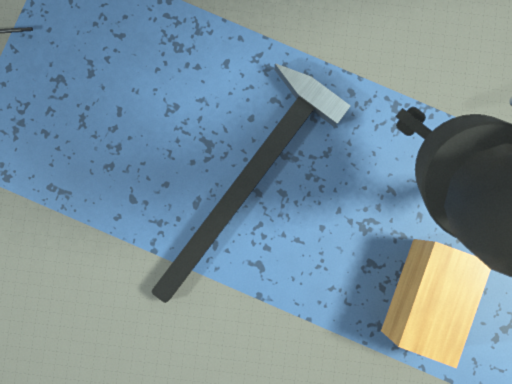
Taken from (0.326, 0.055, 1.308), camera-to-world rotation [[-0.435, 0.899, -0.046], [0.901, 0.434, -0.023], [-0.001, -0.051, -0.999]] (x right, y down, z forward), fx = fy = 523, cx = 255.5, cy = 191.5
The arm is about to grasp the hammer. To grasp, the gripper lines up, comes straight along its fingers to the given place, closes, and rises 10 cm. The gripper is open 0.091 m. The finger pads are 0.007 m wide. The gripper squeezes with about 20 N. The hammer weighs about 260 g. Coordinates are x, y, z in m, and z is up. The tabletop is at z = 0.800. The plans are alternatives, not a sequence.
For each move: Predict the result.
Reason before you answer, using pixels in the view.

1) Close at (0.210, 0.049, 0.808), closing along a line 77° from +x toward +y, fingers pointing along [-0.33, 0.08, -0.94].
Open fingertips: (265, 78) and (339, 136)
Their height above the table: 0.008 m
Way in: clear.
The fingers overlap it by 0.010 m from their tips.
Width at the pads: 0.018 m
Once gripped, the pads press on it head-on.
Weight: about 260 g
Center of mass: (302, 112)
The pads can hold that.
Answer: It's held firmly, and lifts cleanly.

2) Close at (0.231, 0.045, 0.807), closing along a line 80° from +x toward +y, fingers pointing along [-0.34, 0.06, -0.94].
Open fingertips: (251, 98) and (328, 153)
Their height above the table: 0.007 m
Way in: clear.
The fingers overlap it by 0.011 m from their tips.
Width at the pads: 0.018 m
Once gripped, the pads press on it head-on.
Weight: about 260 g
Center of mass: (302, 112)
The pads can hold that.
Answer: It's held firmly, and lifts cleanly.

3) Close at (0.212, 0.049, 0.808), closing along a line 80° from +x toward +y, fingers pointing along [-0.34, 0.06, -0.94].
Open fingertips: (263, 81) and (340, 136)
Their height above the table: 0.008 m
Way in: clear.
The fingers overlap it by 0.009 m from their tips.
Width at the pads: 0.018 m
Once gripped, the pads press on it head-on.
Weight: about 260 g
Center of mass: (302, 112)
The pads can hold that.
Answer: It's held firmly, and lifts cleanly.

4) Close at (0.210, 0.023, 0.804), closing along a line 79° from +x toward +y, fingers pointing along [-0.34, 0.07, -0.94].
Open fingertips: (241, 69) and (316, 125)
Their height above the table: 0.004 m
Way in: clear.
The fingers overlap it by 0.013 m from their tips.
Width at the pads: 0.018 m
Once gripped, the pads press on it head-on.
Weight: about 260 g
Center of mass: (302, 112)
The pads can hold that.
Answer: It's held firmly, and lifts cleanly.

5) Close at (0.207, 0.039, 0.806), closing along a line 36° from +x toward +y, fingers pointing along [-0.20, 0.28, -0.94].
Open fingertips: (286, 55) and (303, 147)
Their height above the table: 0.006 m
Way in: clear.
The fingers overlap it by 0.017 m from their tips.
They meet a corner or a slope.
That's too steep for friction to hold.
Answer: It slips out of the fingers as they lift.

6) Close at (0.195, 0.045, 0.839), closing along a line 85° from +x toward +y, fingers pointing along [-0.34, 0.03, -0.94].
Open fingertips: (266, 58) and (352, 109)
Their height above the table: 0.039 m
Way in: clear.
Between the pads: nothing. They close 0.018 m short of it.
Answer: The fingers miss it, and close on air.

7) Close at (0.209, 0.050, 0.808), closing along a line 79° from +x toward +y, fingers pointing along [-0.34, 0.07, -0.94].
Open fingertips: (266, 79) and (341, 135)
Their height above the table: 0.008 m
Way in: clear.
The fingers overlap it by 0.010 m from their tips.
Width at the pads: 0.018 m
Once gripped, the pads press on it head-on.
Weight: about 260 g
Center of mass: (302, 112)
The pads can hold that.
Answer: It's held firmly, and lifts cleanly.
